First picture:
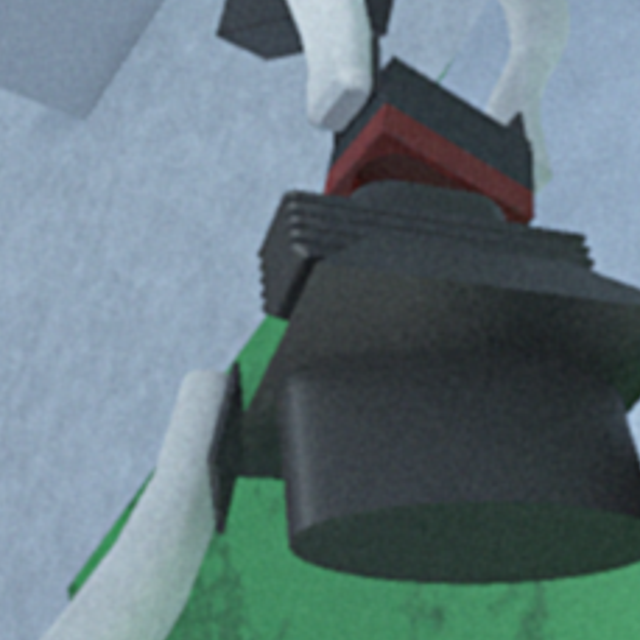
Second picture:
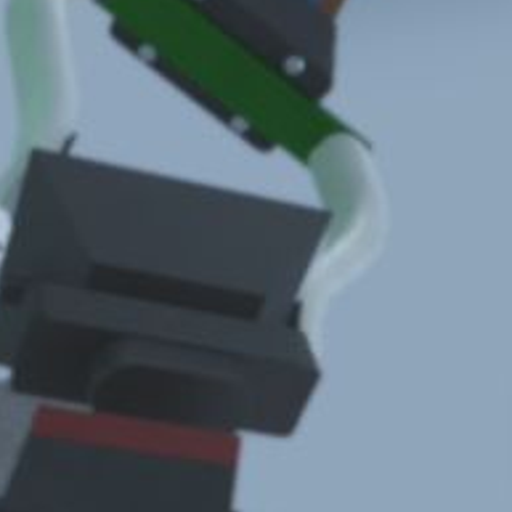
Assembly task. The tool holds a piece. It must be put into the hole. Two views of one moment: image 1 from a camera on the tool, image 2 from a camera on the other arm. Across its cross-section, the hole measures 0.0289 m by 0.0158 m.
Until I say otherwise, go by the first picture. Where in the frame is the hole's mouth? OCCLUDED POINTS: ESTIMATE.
[428, 210]
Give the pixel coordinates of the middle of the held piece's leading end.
[421, 217]
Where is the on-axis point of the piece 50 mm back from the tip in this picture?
[479, 494]
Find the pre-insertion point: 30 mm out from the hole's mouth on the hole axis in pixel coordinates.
[418, 332]
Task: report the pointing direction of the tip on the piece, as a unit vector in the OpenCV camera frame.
[-0.18, -0.68, 0.71]
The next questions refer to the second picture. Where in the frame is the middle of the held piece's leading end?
[171, 405]
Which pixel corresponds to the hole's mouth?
[136, 461]
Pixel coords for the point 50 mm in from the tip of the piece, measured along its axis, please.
[140, 246]
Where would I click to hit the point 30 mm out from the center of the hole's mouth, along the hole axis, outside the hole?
[164, 350]
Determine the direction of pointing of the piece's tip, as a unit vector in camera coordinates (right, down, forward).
[0.07, 0.56, -0.82]
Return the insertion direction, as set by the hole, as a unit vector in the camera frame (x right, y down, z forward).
[-0.20, 0.56, -0.81]
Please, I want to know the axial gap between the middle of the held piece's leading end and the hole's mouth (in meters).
0.0097 m
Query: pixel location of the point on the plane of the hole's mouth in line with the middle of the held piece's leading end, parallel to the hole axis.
[163, 444]
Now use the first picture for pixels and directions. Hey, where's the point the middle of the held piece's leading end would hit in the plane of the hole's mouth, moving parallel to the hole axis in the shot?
[424, 181]
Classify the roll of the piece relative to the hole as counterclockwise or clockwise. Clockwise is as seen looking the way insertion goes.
counterclockwise
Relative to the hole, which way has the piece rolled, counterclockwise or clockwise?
counterclockwise
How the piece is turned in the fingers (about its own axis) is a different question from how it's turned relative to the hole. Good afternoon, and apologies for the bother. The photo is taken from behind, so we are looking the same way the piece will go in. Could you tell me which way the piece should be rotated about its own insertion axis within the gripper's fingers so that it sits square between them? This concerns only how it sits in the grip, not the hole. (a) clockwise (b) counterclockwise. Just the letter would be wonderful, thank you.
b
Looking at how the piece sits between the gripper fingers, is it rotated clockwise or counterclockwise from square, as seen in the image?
Clockwise
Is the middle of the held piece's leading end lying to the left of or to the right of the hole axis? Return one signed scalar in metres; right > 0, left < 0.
-0.0011
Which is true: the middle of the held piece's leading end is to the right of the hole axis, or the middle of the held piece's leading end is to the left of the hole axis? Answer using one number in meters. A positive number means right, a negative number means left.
-0.0011
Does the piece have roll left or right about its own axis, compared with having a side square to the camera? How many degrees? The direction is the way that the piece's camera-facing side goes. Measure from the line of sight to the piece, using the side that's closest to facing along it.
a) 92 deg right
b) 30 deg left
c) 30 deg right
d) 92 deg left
c
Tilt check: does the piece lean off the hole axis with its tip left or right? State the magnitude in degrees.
left, 13 deg
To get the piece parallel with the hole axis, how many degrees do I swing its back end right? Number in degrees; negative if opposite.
-13
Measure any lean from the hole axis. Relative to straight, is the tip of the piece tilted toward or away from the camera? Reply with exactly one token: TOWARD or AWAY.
TOWARD
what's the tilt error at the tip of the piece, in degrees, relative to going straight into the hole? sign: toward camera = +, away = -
+9°
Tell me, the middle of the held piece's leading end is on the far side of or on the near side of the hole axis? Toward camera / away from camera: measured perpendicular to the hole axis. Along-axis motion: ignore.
near side
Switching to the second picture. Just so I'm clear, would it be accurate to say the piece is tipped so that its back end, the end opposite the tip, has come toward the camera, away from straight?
No
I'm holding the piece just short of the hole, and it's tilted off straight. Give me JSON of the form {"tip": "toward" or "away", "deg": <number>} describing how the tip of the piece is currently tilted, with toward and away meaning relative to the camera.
{"tip": "toward", "deg": 3}
